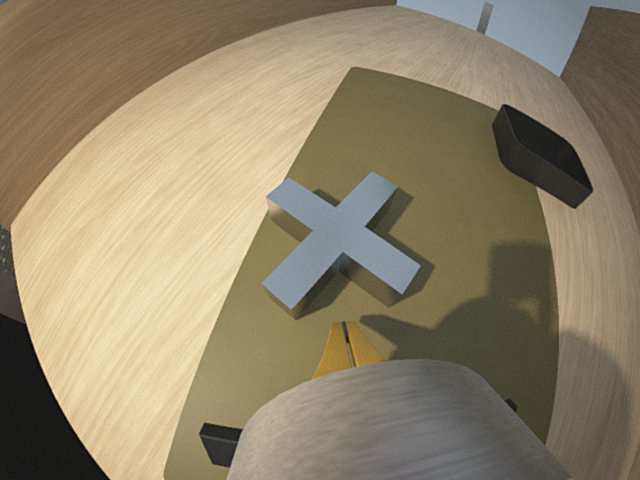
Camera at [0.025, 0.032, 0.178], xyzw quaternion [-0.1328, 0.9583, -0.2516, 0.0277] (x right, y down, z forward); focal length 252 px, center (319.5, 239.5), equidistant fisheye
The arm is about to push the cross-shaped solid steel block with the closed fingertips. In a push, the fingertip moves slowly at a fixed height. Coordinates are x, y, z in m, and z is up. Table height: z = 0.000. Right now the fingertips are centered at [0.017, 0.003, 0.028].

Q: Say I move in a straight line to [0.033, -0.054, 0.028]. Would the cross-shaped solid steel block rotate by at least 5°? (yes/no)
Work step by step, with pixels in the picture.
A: The push goes from [343, 324] to [340, 238].
In the picture, it goes mostly up.
The center of mass is at [337, 240]. Projected to the push's height, it's at [338, 232].
The push's line passes through the center of mass.
Pushing up, through the center of mass, slides it with almost no turn.
Answer: no
